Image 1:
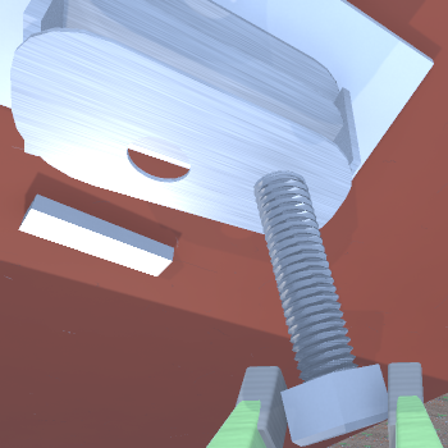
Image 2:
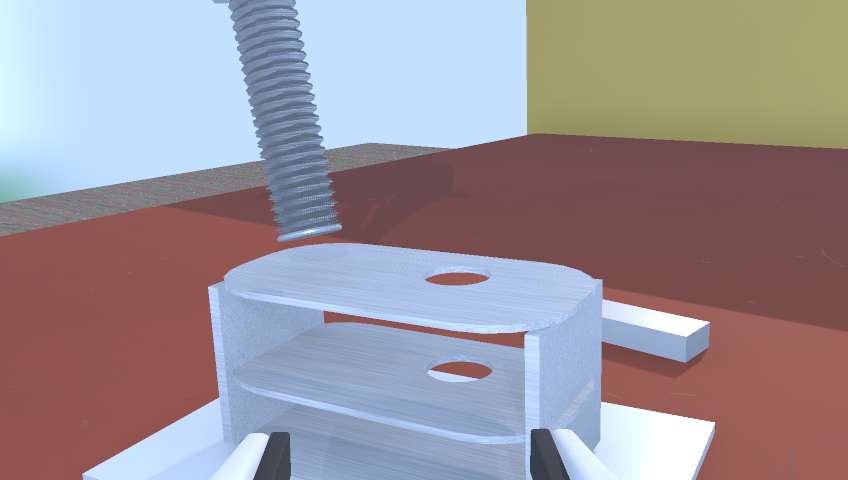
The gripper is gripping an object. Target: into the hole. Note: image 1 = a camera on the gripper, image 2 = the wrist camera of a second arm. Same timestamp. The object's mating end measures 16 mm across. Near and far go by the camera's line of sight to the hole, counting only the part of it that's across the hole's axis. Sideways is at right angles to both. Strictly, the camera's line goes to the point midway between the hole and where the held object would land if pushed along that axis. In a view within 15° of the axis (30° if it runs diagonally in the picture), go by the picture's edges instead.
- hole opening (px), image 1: (159,160)
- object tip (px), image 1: (280,185)
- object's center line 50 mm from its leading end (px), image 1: (321,341)
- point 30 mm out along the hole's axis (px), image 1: (144,237)
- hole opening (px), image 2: (457,275)
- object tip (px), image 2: (310,235)
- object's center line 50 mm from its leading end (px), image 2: (267,29)
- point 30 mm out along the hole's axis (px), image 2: (453,149)
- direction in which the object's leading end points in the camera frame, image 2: [0.21, 0.98, -0.02]
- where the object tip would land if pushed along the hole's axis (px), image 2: (313,279)
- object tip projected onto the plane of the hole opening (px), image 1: (279,162)
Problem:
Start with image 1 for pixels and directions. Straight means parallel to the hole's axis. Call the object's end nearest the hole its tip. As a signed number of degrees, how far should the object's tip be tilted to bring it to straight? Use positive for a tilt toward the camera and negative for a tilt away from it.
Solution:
-11°
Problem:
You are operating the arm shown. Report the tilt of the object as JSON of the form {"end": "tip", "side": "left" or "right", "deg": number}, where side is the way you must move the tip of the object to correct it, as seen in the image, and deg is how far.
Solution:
{"end": "tip", "side": "right", "deg": 14}
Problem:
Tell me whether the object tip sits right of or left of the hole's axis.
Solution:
right
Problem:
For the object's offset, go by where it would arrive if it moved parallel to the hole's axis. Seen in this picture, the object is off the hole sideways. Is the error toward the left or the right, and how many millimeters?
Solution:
Toward the right, 33 mm
